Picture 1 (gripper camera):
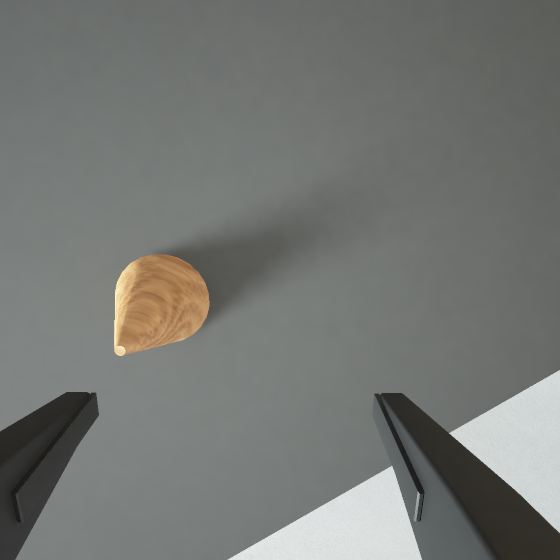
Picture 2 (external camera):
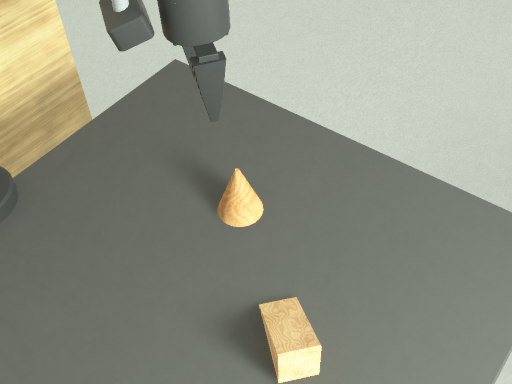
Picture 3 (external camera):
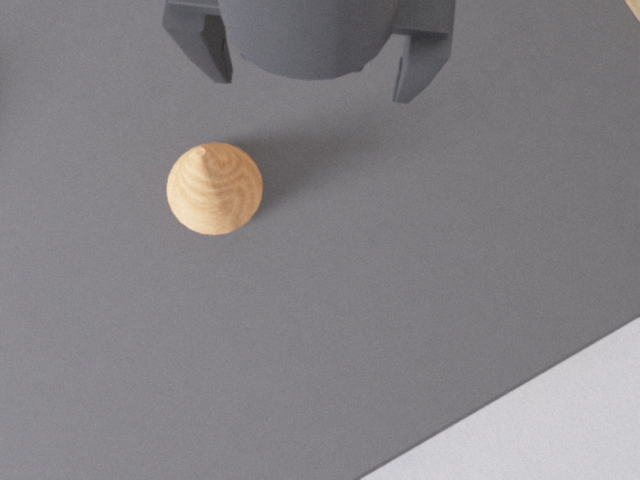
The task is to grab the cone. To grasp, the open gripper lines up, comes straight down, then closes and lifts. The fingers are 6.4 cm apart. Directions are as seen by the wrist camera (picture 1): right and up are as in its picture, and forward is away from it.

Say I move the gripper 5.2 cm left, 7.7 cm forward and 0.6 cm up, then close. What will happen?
It's held firmly, and lifts cleanly.

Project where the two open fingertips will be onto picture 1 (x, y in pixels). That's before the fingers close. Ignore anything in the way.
[58, 332] and [209, 333]

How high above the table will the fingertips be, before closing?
4.2 cm

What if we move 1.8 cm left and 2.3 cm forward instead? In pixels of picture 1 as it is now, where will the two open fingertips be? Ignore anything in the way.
[73, 378] and [293, 379]

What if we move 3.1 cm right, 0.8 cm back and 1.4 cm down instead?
[228, 480] and [526, 480]

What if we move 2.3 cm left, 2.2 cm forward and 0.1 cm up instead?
[50, 378] and [274, 379]

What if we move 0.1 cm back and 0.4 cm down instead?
[96, 423] and [373, 424]

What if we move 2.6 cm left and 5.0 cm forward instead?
[88, 360] and [267, 361]

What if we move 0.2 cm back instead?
[94, 406] and [374, 406]
